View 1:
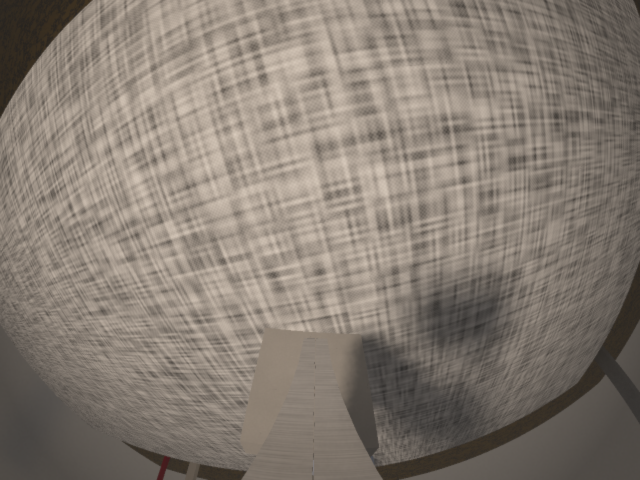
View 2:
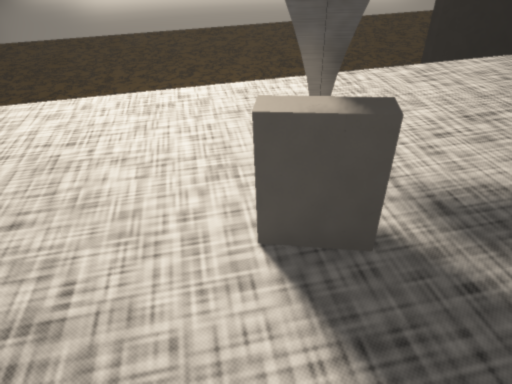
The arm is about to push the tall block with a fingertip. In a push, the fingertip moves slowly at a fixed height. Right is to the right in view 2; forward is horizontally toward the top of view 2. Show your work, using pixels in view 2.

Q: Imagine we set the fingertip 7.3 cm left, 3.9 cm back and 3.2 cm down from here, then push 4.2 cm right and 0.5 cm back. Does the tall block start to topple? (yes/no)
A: Center of mass: (318, 178)
Path: (186, 208) to (264, 212)
The push is 1.5 cm up, and the edge of the base is 2.9 cm past the center of mass.
Tipping takes table friction over about 1.9, and most tables have less.
Answer: no
